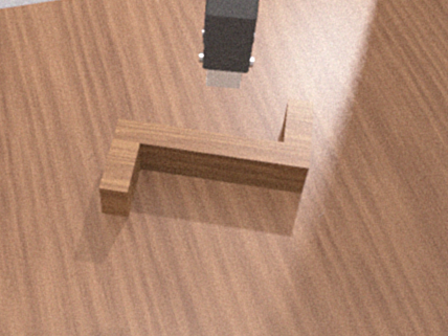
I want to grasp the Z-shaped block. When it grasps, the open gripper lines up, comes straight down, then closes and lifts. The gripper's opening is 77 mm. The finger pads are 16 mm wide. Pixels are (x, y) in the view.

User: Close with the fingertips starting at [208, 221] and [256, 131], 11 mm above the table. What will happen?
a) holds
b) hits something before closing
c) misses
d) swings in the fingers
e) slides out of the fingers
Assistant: a
